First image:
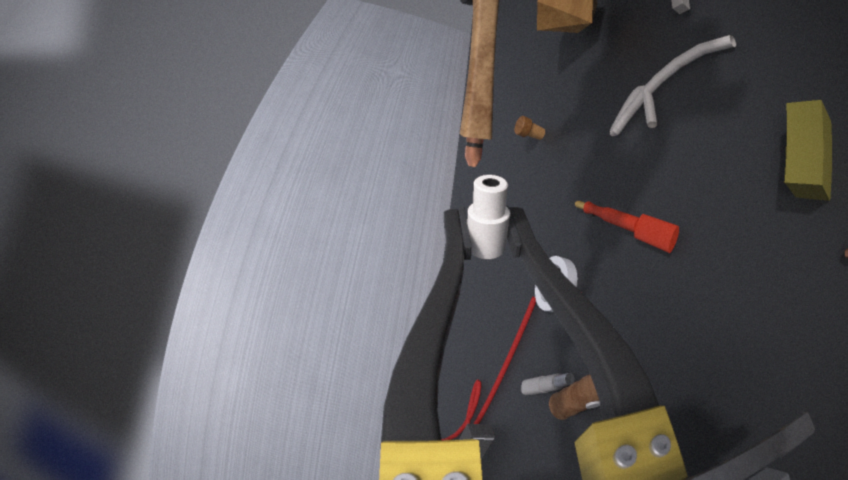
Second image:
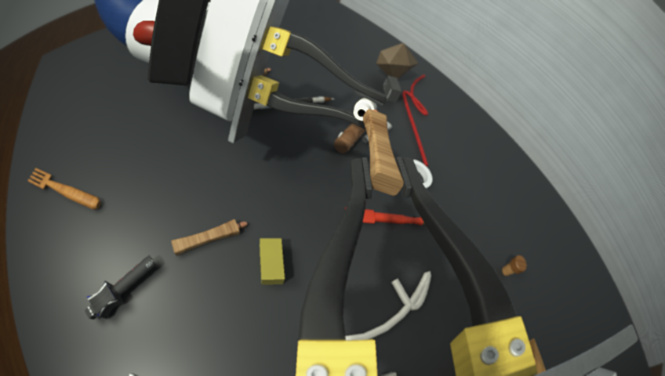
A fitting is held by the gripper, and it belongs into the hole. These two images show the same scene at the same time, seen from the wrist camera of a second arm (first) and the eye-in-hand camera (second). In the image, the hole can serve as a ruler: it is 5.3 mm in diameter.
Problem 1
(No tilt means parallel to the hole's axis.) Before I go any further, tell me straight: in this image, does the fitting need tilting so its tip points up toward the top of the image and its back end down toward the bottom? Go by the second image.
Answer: No
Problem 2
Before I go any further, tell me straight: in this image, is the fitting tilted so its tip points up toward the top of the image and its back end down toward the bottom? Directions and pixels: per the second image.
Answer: Yes
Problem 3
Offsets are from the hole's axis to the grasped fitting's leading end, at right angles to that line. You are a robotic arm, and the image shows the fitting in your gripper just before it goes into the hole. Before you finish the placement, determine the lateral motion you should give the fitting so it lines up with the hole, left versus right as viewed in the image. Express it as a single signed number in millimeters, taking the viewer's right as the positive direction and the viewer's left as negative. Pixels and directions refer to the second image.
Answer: -8 mm
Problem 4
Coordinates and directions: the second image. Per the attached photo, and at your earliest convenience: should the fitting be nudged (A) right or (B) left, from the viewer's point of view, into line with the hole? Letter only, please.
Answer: B
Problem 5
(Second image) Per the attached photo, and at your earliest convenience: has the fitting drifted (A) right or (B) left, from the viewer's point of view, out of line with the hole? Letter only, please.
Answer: A
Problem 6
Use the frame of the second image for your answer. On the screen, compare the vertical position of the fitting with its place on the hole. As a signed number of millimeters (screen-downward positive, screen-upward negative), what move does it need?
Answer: +2 mm
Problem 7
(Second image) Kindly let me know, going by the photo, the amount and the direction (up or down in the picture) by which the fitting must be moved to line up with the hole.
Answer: Down, 2 mm
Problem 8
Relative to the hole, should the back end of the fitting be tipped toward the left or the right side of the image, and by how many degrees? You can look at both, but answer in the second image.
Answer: Toward the left side, 12.6 degrees
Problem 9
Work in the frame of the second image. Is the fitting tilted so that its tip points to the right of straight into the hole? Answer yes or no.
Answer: no
